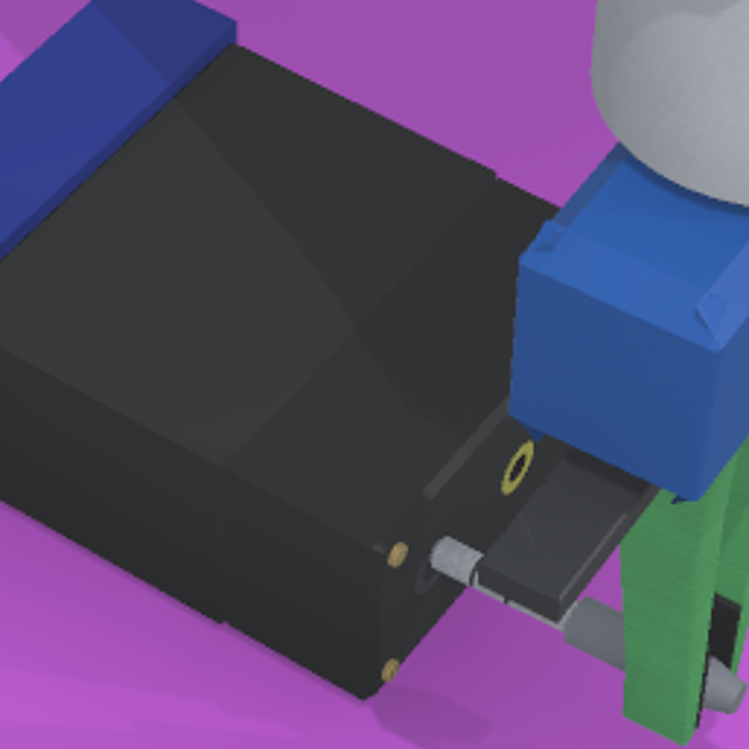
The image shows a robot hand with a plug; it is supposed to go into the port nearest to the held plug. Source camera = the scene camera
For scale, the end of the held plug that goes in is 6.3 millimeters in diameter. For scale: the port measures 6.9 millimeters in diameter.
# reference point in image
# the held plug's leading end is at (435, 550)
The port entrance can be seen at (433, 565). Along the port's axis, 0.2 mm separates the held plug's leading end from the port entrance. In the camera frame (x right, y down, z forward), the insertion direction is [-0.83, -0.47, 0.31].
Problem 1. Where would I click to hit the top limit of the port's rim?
(441, 549)
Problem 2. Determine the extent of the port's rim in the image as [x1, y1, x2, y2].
[422, 549, 443, 582]
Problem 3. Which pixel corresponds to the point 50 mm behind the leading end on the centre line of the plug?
(672, 666)
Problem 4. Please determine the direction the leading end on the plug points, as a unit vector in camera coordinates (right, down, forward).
[-0.85, -0.43, 0.31]
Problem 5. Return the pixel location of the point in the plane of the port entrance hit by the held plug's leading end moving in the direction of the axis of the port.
(434, 549)
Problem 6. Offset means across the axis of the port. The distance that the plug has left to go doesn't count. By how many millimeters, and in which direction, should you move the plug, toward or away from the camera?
3.6 mm away from the camera
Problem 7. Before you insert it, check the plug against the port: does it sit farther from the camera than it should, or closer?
Closer
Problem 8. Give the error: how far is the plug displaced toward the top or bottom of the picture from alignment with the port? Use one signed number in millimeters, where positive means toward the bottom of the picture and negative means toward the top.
-2.8 mm
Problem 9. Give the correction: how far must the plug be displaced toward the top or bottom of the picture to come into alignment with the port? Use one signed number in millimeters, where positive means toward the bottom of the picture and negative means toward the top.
+2.8 mm
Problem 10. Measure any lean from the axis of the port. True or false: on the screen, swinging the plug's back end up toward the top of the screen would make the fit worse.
True
